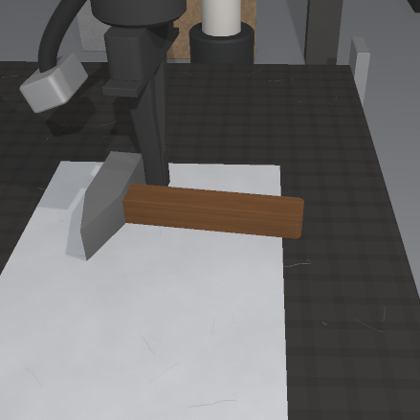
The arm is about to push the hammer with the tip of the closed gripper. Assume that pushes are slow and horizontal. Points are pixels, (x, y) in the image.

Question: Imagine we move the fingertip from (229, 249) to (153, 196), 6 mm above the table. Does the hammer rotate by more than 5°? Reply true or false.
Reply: true
